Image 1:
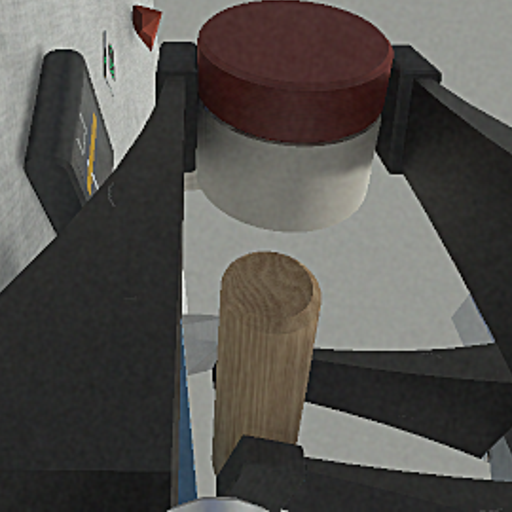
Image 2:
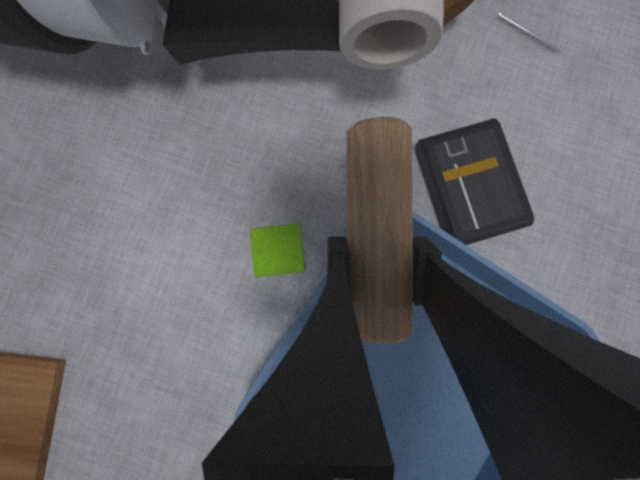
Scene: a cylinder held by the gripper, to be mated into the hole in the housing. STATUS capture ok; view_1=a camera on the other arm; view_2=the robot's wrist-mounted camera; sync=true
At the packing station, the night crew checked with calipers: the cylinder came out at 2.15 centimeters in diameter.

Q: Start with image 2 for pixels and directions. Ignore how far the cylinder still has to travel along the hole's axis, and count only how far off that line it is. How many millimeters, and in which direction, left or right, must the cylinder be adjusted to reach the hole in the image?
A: 3.6 mm, right
